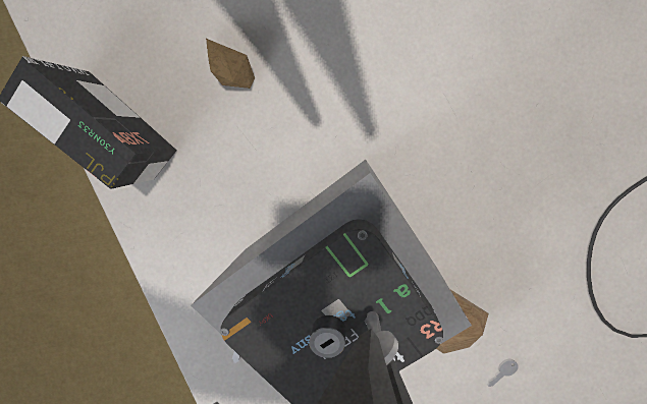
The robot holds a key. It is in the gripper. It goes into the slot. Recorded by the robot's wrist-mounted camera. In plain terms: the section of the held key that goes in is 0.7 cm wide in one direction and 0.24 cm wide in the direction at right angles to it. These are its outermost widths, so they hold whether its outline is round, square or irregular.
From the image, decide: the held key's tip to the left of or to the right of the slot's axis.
Right
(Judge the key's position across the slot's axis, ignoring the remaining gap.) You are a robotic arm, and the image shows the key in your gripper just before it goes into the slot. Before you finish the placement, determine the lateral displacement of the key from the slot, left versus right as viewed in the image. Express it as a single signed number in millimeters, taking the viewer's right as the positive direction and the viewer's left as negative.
+21.0 mm
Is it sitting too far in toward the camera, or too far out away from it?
Too far in toward the camera
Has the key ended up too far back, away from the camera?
No
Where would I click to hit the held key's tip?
(370, 314)
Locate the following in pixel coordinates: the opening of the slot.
(327, 343)
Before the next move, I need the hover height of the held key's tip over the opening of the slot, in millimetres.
0.3 mm
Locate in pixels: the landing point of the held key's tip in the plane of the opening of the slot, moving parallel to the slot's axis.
(370, 313)
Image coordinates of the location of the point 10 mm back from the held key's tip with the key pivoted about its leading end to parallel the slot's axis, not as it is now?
(371, 323)
